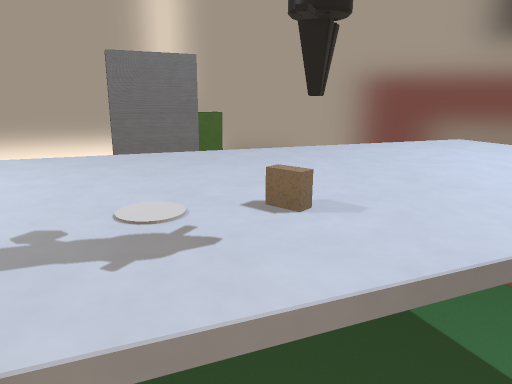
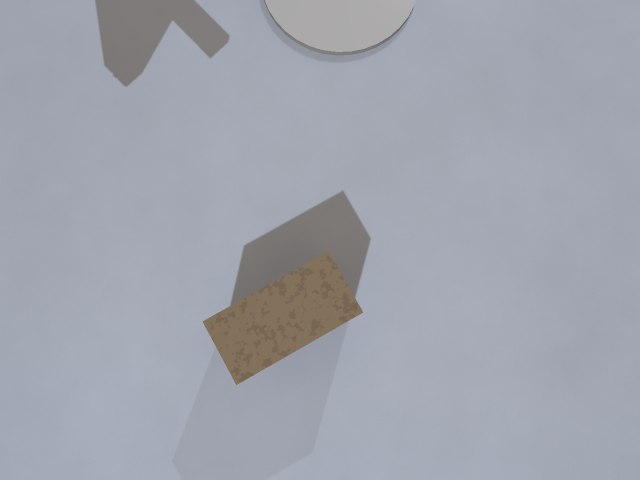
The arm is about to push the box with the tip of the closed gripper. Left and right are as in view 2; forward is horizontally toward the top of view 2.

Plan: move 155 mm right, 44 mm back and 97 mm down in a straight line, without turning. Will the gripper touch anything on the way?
No.
